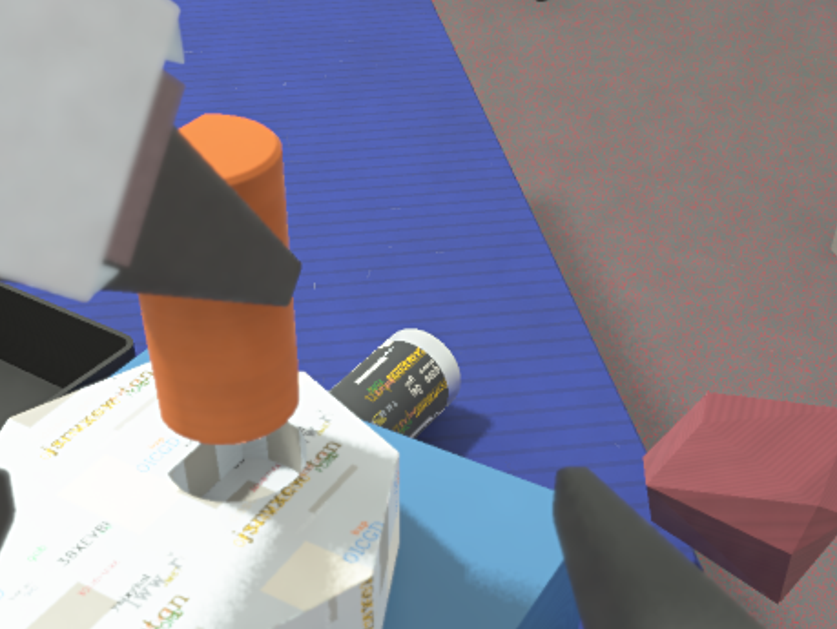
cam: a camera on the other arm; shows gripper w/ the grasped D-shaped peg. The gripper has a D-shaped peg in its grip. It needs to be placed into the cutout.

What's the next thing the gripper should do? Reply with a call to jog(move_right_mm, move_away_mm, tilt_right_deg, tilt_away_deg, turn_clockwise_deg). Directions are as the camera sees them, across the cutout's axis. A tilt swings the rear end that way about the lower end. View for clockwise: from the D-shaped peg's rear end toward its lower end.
jog(0.0, 0.0, 0, 0, 0)
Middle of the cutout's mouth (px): [236, 454]
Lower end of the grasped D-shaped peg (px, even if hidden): [229, 402]
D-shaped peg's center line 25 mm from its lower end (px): [219, 322]
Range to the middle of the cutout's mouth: 30.2 cm
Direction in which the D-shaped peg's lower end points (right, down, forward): [0.03, 0.74, 0.67]
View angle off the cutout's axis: 51°
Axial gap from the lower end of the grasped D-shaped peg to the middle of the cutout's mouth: 17.7 mm
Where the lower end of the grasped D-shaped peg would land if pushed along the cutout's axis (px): [236, 454]
